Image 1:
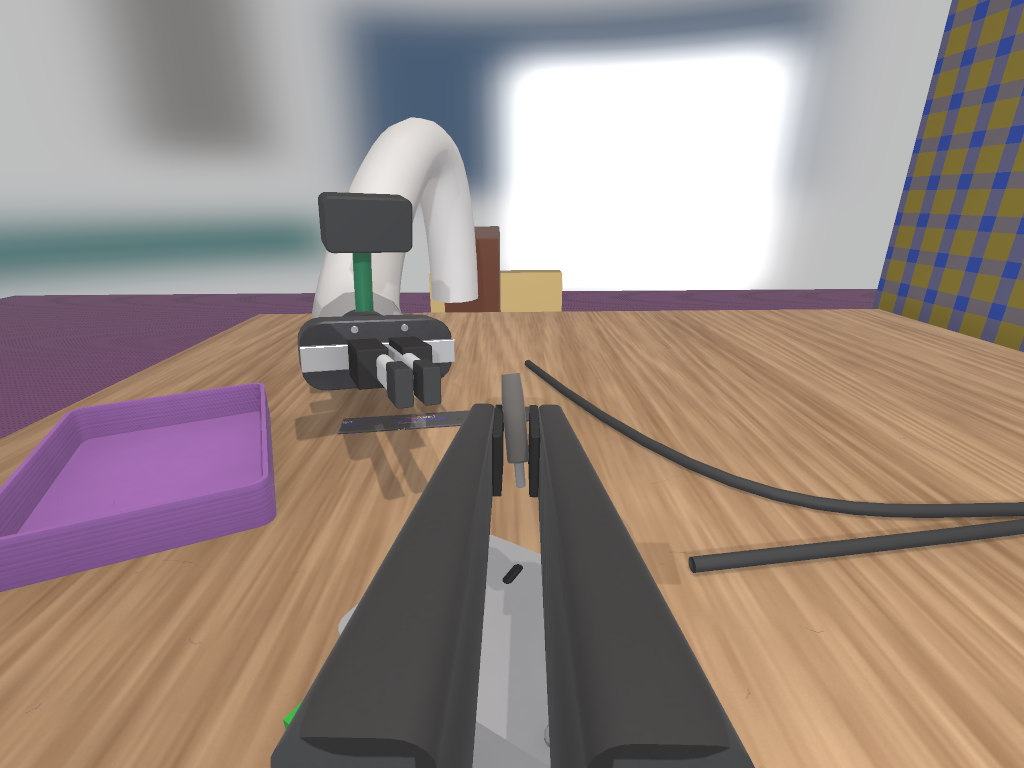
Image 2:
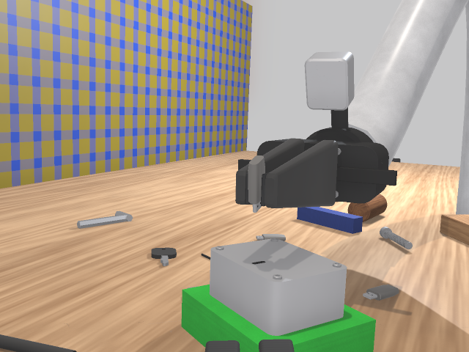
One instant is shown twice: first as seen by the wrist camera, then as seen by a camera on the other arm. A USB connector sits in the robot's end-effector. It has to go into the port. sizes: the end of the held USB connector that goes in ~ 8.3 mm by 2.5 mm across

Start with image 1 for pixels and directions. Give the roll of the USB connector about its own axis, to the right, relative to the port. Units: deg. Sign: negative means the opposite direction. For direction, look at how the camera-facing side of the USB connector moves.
30
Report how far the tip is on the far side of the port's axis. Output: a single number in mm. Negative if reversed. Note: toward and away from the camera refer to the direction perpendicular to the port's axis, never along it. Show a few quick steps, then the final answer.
Image 1: tip at (520, 484), port at (512, 573)
Image 2: tip at (257, 209), port at (258, 262)
Let g be the gap along the axis, d the offset away from image 1's camera, and s the offset to the right in image 1
s ≈ 2.3 mm
In image 1 it looks 22.7 mm out along the axis: 0.74 g + 0.67 d - 0.01 s = 22.7
In image 2 it looks 28.9 mm out along the axis: 0.95 g - 0.29 d + 0.12 s = 28.9
Solving: g = 30.3 mm, d = 0.5 mm
Answer: 0.5
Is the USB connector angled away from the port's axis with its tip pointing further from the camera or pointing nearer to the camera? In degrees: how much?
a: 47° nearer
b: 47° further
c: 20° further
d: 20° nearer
d
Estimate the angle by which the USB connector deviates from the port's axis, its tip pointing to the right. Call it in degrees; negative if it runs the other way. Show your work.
Tip at (520, 484)
30 mm back along its center line: (511, 374)
If it were straight, that would be at (521, 381)
The difference has a component of 10.2 px to the left
At about 3.83 px/mm, that's 10.2 / 3.83 = 2.7 mm
Its back end leans asin(2.7 / 30) = 5° that way, so its tip points to the right
Answer: 5
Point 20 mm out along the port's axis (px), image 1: (512, 516)
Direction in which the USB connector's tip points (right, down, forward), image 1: [0.09, 1.00, 0.02]
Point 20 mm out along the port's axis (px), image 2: (260, 227)
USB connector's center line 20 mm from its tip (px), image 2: (256, 177)
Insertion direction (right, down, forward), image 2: [-0.04, 0.99, 0.14]
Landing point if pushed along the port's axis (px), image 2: (254, 262)
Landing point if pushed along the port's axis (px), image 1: (520, 573)
